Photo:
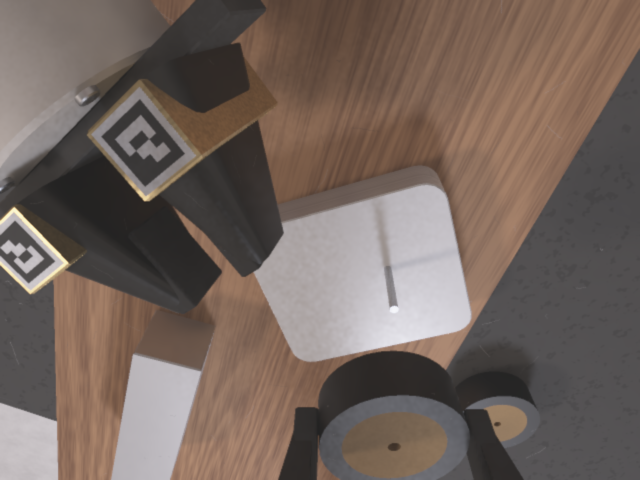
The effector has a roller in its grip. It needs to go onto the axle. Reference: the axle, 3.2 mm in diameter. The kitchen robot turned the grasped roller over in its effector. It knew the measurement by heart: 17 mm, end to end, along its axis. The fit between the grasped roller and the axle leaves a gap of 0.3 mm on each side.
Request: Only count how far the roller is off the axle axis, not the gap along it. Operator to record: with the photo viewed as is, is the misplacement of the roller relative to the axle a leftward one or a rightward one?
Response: Leftward
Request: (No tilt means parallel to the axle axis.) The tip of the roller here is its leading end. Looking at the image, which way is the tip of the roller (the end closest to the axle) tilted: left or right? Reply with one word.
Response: left
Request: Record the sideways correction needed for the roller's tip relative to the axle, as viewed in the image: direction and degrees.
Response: Right, 3°
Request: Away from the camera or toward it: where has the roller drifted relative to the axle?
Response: Away from it
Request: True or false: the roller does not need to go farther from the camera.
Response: True
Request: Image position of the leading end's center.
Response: (386, 398)
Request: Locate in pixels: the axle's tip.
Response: (394, 309)
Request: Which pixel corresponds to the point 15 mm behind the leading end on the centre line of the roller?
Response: (393, 440)
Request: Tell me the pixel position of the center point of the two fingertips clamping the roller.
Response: (389, 418)
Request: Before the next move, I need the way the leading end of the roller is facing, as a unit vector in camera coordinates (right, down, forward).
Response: [-0.02, -0.52, 0.86]
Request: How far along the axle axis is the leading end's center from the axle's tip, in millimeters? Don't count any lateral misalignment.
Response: 34 mm
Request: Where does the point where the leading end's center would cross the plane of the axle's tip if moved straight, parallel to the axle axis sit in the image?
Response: (378, 325)
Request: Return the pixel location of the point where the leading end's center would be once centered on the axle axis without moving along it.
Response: (405, 381)
